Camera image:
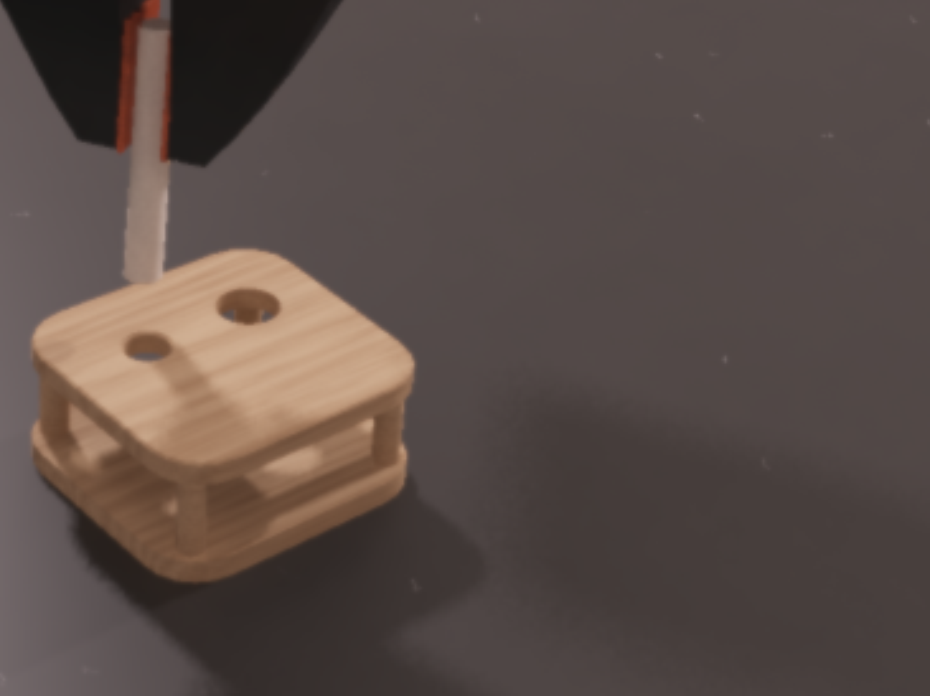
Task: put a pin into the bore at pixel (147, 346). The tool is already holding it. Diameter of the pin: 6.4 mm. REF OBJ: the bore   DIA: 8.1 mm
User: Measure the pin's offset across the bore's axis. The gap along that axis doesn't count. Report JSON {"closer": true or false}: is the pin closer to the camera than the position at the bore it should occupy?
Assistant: {"closer": false}
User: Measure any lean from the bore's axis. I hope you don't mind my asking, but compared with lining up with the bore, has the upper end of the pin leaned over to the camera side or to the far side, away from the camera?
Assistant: Far side
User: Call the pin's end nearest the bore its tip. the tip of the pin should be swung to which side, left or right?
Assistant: right
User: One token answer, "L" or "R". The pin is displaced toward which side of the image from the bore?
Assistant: L
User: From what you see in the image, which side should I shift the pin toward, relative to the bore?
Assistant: The right
